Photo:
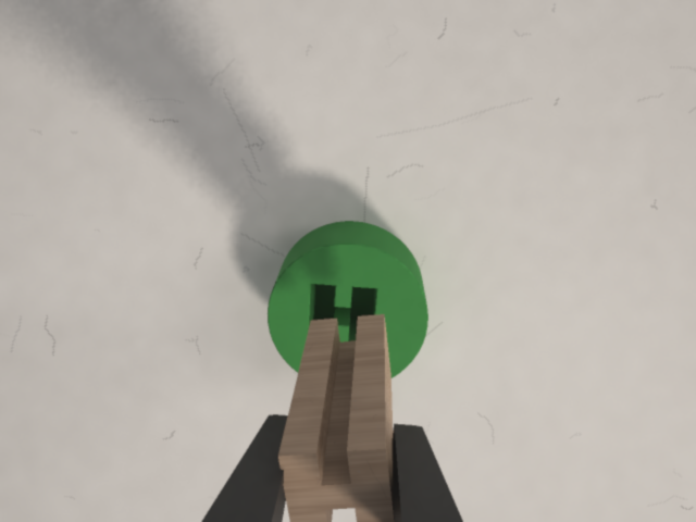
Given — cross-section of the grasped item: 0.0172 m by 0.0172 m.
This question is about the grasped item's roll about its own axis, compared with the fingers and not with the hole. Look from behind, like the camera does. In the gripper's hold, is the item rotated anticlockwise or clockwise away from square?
It's rotated anticlockwise by 10 degrees.
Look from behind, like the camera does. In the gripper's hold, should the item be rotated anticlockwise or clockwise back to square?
It should be rotated clockwise by 10 degrees.
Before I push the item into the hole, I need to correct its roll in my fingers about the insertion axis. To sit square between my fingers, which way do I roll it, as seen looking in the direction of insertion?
Clockwise
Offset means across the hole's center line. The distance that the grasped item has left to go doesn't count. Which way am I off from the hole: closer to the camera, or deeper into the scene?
Closer to the camera.
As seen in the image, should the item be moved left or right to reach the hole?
Left
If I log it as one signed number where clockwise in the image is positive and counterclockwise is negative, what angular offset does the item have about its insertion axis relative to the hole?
-10°
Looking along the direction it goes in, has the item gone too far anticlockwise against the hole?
Yes
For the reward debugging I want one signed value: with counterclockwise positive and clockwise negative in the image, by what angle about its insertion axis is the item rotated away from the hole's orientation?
10°
